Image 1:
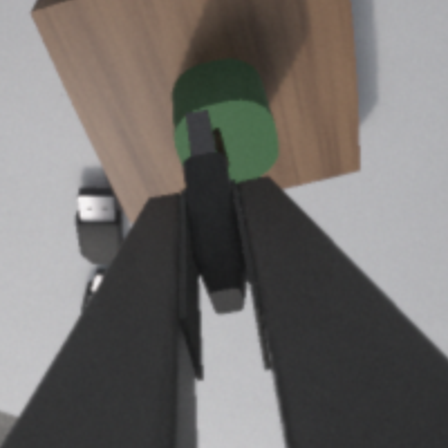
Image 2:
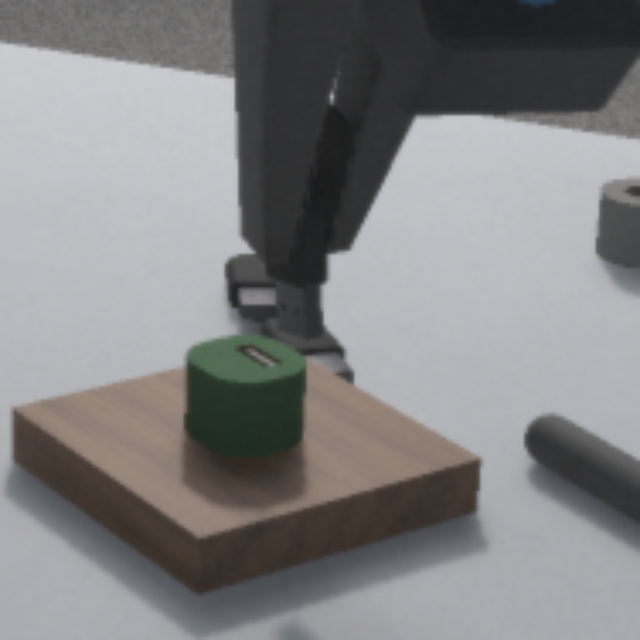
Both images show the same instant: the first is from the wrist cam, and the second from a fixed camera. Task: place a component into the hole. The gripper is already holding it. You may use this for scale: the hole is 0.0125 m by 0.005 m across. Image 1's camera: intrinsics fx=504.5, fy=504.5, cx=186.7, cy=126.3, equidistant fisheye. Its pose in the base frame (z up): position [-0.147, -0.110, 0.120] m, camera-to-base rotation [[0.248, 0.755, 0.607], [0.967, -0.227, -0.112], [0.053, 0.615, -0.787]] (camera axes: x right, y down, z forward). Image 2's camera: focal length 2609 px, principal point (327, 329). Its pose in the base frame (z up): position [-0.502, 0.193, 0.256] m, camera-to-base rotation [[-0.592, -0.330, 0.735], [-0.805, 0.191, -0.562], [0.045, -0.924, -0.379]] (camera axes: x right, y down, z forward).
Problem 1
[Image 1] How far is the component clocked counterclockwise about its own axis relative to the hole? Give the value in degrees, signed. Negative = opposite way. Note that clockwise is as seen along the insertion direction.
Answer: -3.5
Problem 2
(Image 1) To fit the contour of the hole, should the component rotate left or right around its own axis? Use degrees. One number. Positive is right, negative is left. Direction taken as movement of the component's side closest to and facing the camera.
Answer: -3.5
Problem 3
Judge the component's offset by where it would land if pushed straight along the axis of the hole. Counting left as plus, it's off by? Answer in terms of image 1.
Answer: 2.4 mm
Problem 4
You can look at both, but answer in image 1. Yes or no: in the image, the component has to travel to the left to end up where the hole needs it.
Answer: No
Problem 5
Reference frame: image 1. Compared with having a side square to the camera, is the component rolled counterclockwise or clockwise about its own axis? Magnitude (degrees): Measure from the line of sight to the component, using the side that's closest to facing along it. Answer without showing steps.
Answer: Counterclockwise, 3.1°
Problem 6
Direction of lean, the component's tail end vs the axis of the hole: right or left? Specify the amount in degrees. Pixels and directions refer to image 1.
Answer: Right, 1.3°
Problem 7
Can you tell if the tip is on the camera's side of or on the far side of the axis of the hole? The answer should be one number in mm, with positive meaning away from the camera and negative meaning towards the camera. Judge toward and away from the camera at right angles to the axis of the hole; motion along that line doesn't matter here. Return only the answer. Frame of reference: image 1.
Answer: -14.5
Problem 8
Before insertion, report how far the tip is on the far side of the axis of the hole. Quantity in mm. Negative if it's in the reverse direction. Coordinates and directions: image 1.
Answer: -14.5
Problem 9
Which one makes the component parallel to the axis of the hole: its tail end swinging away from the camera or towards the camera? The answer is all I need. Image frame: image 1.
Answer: Towards
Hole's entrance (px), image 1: (214, 149)
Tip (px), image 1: (201, 130)
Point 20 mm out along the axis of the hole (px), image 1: (223, 213)
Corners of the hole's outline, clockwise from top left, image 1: (198, 132), (219, 127), (230, 166), (210, 170)
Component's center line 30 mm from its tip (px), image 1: (221, 265)
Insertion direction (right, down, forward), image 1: [-0.05, -0.62, 0.79]
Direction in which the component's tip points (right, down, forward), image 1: [-0.10, -0.73, 0.67]
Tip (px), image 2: (301, 333)
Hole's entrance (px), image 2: (258, 355)
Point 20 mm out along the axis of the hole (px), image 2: (261, 271)
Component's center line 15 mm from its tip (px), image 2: (296, 266)
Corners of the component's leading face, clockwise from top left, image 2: (277, 330), (295, 326), (324, 336), (307, 340)
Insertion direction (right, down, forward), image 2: [-0.04, 0.92, 0.38]
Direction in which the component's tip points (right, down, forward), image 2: [0.06, 0.97, 0.25]
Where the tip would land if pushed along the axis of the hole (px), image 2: (299, 377)
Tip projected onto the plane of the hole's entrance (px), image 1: (197, 101)
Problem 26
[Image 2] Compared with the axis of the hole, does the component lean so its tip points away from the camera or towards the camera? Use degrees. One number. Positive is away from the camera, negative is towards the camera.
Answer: -7.8
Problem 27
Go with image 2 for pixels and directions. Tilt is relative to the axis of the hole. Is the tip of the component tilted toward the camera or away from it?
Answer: toward
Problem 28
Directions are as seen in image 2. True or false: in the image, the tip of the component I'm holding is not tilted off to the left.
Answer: True
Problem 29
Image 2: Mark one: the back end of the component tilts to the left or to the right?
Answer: left
